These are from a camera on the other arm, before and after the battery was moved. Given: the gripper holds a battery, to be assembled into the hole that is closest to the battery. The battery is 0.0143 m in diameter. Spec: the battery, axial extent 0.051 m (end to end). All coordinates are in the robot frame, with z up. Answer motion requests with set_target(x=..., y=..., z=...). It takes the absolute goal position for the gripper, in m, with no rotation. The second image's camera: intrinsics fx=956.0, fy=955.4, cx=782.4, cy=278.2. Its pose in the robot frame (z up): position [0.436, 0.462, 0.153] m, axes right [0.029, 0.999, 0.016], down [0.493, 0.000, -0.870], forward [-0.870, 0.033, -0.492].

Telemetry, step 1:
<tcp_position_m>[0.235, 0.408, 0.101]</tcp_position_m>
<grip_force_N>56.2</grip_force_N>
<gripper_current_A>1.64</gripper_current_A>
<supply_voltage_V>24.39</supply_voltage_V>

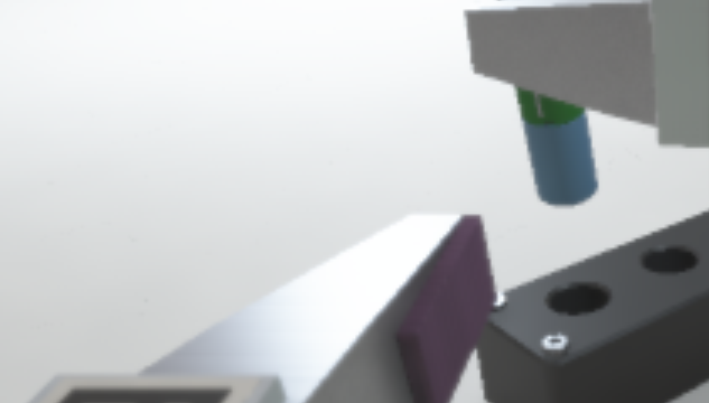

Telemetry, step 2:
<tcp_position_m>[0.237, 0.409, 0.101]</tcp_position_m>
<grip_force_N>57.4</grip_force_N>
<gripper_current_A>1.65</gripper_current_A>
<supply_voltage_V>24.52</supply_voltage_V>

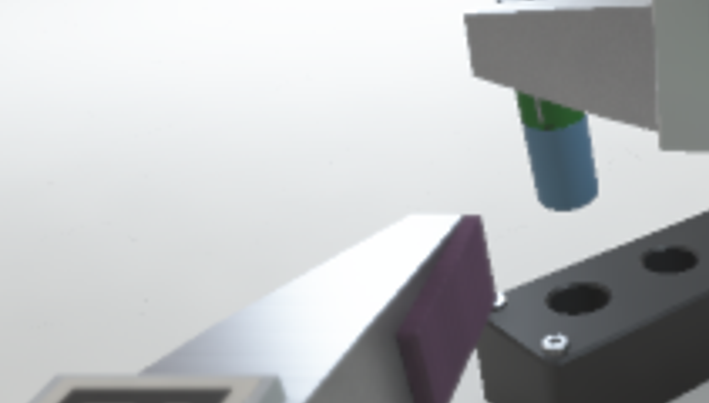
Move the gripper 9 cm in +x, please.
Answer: set_target(x=0.327, y=0.409, z=0.101)
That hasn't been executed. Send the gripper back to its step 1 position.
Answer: set_target(x=0.235, y=0.408, z=0.101)
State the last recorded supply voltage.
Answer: 24.52 V
